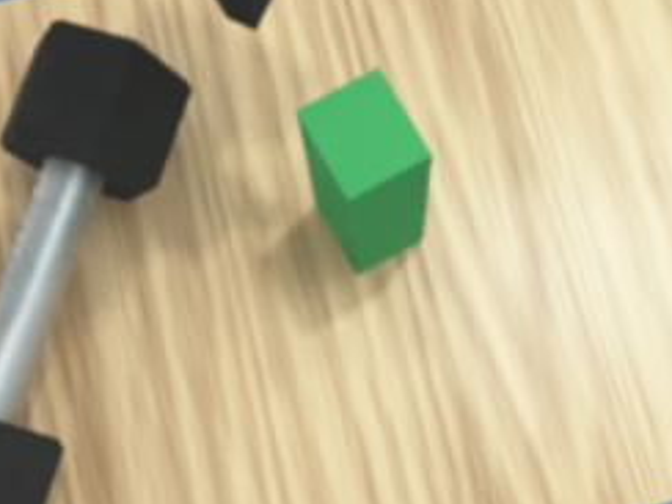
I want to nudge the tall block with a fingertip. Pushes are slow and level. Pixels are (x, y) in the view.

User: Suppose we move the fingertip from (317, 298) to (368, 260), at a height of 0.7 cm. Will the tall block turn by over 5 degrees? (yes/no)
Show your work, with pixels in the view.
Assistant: In the view, it goes mostly right.
The center of mass is at (366, 182). Projected to the push's height, it's at (368, 217).
The push's line passes below the center of mass.
Pushing right, below the center of mass, turns it counterclockwise.
Answer: yes
